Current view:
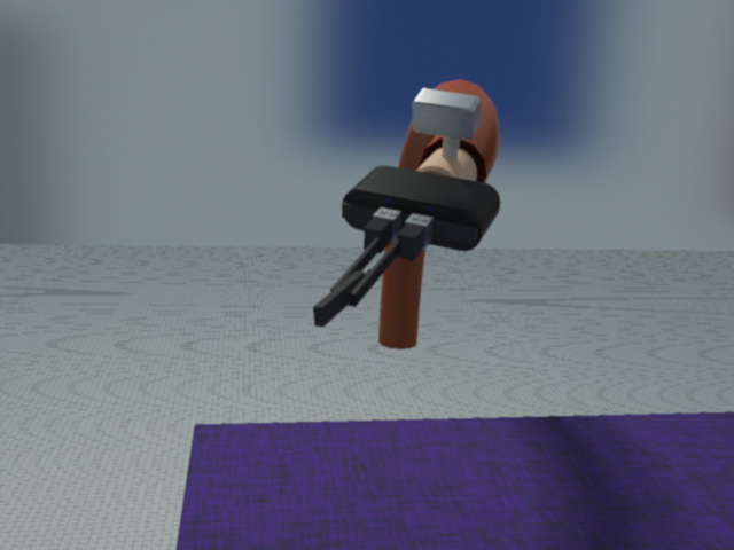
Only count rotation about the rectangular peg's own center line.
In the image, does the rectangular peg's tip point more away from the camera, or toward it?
toward
